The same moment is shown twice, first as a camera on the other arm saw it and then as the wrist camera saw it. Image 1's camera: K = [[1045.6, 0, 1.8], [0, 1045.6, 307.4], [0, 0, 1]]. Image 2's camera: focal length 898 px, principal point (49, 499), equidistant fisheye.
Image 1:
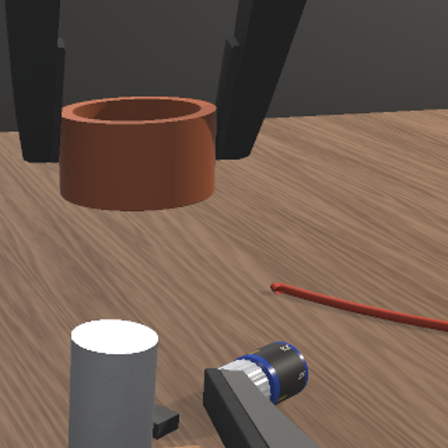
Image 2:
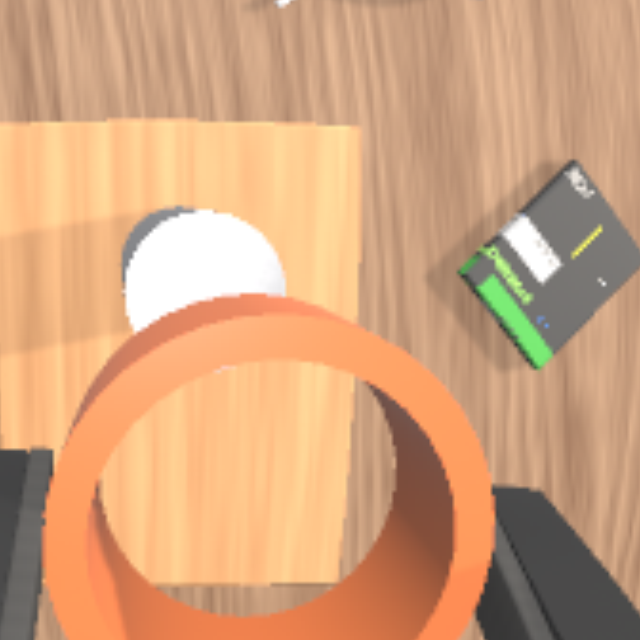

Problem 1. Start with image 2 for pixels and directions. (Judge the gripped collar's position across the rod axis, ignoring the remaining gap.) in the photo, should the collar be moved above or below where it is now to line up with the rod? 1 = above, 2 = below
1

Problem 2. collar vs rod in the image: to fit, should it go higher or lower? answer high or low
high

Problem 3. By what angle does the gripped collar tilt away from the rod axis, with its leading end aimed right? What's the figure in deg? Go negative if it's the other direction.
+3

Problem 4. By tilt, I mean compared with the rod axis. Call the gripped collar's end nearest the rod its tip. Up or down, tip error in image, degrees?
Down 2°

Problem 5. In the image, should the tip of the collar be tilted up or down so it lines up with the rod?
up
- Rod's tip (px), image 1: (114, 336)
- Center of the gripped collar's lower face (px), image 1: (136, 191)
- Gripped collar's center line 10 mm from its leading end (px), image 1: (136, 150)
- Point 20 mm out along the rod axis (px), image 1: (117, 266)
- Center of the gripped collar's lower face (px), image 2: (250, 479)
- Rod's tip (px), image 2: (206, 292)
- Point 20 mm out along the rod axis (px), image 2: (222, 310)
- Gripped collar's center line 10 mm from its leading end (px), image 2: (261, 510)
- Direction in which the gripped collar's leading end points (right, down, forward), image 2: [0.11, -0.30, 0.95]
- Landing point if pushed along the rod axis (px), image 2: (206, 385)
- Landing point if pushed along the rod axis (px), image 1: (128, 356)

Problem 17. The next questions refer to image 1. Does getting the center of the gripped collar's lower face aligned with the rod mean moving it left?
Yes

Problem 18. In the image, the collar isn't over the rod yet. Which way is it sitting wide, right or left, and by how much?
Right, 3.9 mm

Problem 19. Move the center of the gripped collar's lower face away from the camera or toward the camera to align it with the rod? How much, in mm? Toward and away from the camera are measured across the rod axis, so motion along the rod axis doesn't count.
13.2 mm away

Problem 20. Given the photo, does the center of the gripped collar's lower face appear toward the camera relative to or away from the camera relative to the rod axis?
Toward
